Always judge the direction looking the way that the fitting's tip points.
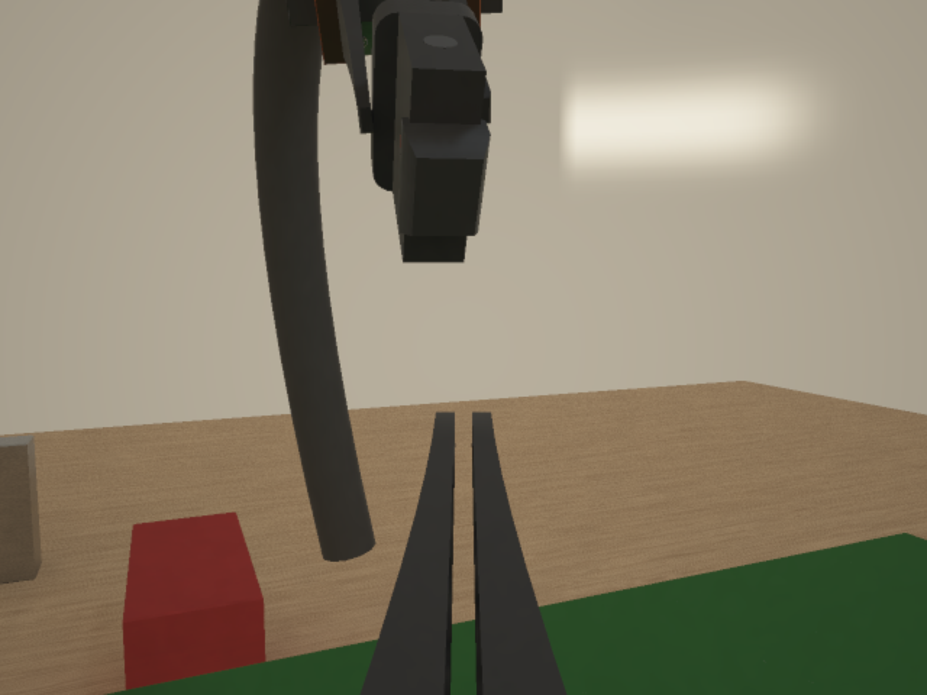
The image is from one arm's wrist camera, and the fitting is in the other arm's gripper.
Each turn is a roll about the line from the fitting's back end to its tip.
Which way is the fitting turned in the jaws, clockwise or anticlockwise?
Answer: anticlockwise
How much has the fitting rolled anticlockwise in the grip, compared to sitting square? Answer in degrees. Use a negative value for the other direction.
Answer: 7
